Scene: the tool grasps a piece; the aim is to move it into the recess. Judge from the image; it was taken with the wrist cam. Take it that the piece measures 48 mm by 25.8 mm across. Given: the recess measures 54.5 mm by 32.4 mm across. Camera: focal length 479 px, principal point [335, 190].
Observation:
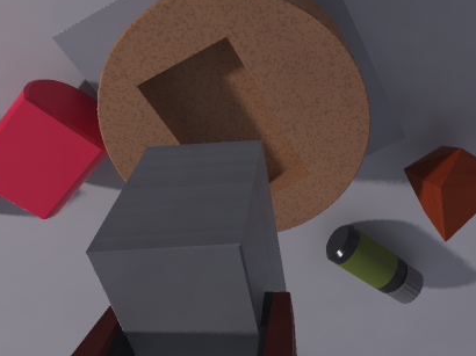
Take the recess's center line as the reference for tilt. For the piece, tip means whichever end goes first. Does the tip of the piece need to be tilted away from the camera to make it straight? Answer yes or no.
yes
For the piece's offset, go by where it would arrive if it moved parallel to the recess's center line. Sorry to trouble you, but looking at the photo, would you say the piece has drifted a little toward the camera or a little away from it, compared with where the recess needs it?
away
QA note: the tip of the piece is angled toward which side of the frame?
Right
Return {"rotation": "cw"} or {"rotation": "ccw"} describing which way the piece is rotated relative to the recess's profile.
{"rotation": "cw"}
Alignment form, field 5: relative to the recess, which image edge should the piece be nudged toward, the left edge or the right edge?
Left edge
